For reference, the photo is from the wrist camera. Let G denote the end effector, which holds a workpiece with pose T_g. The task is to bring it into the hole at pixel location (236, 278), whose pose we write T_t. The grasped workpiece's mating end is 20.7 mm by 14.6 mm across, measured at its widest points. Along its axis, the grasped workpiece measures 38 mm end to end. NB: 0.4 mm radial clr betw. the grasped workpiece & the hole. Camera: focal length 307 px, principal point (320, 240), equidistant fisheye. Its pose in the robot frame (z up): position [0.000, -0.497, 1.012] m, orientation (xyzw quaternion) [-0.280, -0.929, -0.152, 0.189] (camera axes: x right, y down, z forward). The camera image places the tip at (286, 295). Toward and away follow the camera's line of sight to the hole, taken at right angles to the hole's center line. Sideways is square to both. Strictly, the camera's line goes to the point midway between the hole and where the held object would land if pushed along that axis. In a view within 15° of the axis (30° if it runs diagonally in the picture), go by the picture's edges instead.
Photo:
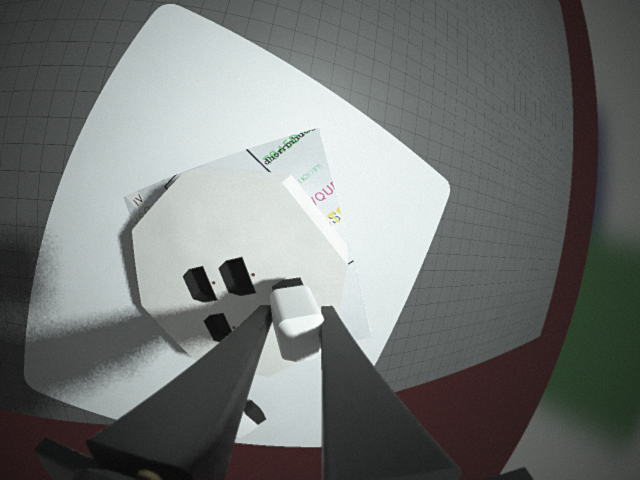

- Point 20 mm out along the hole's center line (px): (223, 296)
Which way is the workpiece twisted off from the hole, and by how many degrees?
Clockwise, 15°
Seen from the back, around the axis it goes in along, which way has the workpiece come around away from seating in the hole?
Clockwise
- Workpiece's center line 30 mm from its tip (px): (300, 335)
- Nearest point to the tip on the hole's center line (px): (231, 284)
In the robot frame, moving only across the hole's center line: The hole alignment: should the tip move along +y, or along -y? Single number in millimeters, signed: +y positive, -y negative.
-17.3
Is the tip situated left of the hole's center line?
No
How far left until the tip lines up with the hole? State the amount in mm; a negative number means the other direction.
28.0
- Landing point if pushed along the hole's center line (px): (289, 288)
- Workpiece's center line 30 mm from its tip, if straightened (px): (275, 330)
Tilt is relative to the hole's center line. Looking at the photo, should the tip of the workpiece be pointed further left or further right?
It should be pointed further right.
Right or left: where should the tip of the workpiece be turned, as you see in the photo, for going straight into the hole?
right
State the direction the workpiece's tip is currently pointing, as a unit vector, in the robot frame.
[-0.26, -0.13, -0.96]
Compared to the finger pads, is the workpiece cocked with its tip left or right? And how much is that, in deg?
Left, 16°
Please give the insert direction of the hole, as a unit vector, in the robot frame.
[-0.50, 0.13, -0.85]
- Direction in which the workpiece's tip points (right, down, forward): [-0.28, -0.42, 0.86]
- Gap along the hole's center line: 7.9 mm
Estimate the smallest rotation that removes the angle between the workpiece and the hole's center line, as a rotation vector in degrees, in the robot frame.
[14, 15, -6]
